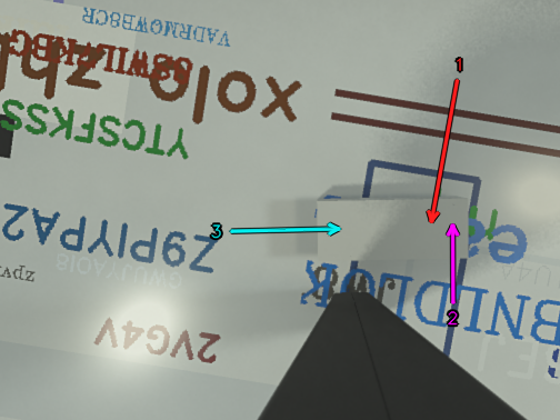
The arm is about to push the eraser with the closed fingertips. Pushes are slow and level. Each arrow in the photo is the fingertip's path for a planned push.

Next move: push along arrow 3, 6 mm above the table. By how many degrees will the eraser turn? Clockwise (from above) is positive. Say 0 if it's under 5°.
0
